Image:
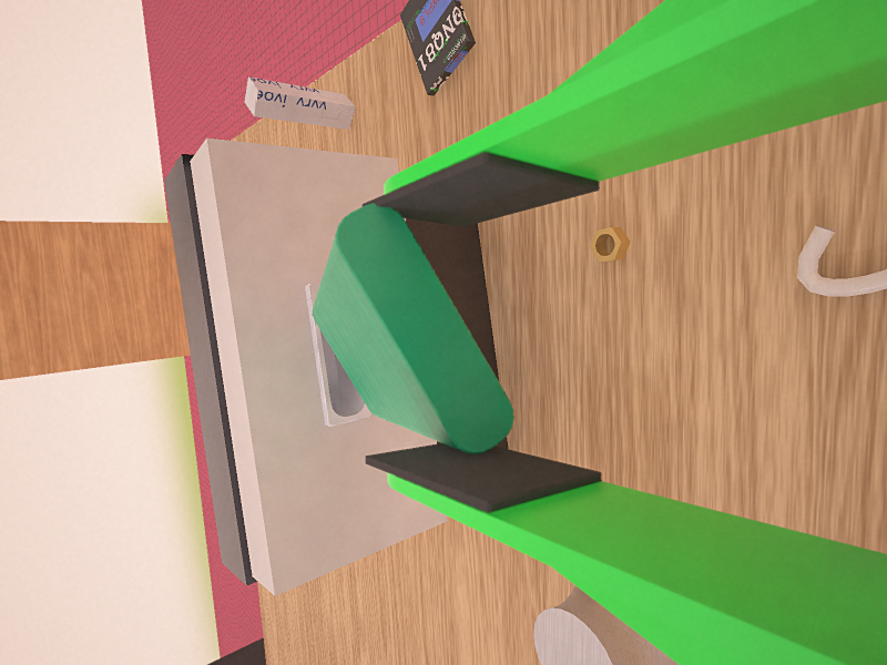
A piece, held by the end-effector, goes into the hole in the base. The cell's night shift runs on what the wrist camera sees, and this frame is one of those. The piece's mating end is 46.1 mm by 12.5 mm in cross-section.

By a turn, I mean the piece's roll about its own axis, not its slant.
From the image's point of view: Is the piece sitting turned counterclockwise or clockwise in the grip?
Counterclockwise

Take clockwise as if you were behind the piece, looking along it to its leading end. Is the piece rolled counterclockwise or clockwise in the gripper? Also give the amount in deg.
30 degrees counterclockwise
